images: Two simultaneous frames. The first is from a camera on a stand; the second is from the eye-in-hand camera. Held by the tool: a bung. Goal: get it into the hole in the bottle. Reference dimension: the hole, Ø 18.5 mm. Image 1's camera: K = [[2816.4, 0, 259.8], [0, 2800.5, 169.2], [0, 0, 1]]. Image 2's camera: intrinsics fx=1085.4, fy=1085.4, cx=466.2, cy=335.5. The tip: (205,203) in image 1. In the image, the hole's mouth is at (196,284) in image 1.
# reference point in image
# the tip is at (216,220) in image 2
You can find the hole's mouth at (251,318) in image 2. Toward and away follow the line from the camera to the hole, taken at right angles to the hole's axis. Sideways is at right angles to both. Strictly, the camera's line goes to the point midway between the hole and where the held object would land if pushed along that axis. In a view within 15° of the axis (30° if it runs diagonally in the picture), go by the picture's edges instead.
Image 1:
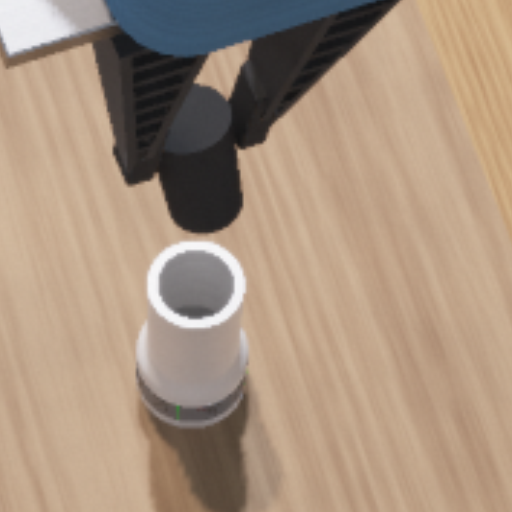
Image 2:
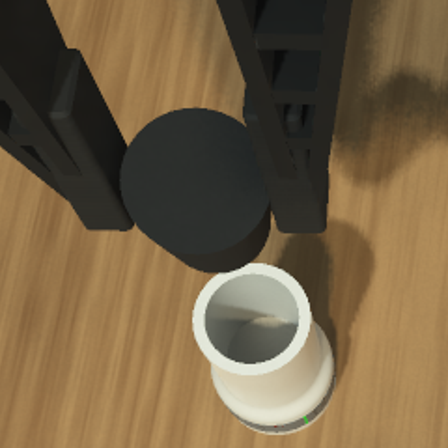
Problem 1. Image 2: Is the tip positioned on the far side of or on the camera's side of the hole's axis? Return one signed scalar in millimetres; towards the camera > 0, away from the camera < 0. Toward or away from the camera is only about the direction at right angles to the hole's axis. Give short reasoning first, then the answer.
Image 2: tip at (216,220), hole at (251,318)
Image 1: tip at (205,203), hole at (196,284)
Let g be the gap along the axis, d the offset away from image 2's camera, and s the offset to the right in image 2
s ≈ 1.1 mm
In image 2 it looks 16.1 mm out along the axis: 0.3 g + 0.95 d - 0.01 s = 16.1
In image 1 it looks 18.0 mm out along the axis: 0.44 g - 0.57 d - 0.7 s = 18.0
Solving: g = 45.9 mm, d = 2.5 mm
Answer: -2.5

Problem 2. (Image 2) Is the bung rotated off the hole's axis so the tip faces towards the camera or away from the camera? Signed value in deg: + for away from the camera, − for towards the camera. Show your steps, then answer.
If it were straight, the bung would be seen about 23° from end-on
It's seen about 10° from end-on
Its back end leans 23 - 10 = 13° towards the camera, so its tip points away from the camera
Answer: 13
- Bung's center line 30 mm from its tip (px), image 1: (188,121)
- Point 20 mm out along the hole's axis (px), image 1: (197,246)
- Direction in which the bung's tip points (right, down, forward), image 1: [0.11, 0.60, 0.79]
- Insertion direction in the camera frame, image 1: [-0.04, 0.47, 0.88]
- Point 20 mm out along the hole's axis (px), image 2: (238,287)
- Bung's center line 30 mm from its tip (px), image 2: (197,182)
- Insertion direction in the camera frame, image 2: [-0.07, 0.26, 0.96]
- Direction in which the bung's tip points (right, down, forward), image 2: [-0.15, 0.06, 0.99]
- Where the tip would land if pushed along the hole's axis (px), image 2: (252,304)
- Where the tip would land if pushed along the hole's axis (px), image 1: (200,293)

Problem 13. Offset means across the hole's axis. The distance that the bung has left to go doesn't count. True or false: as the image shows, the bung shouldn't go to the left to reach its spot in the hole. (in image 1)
False

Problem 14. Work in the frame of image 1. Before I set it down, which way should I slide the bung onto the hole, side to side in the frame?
Left
